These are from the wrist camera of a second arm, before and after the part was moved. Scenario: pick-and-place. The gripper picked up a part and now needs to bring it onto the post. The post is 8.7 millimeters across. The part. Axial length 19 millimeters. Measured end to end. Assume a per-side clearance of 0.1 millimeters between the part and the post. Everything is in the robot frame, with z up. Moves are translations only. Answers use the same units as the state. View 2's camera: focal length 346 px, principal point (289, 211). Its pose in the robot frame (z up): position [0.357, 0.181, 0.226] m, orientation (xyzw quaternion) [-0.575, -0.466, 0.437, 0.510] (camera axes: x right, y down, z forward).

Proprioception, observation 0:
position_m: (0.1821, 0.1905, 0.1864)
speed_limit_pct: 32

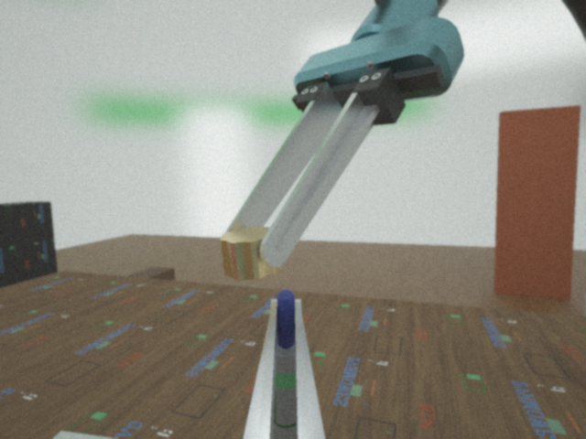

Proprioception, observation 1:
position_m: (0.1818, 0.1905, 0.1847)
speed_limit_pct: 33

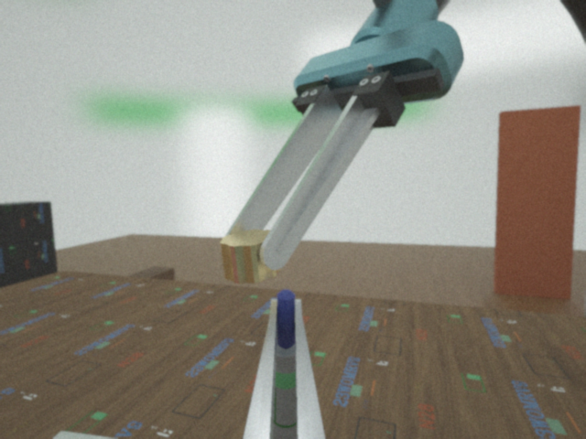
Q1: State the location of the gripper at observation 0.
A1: (0.1821, 0.1905, 0.1864)
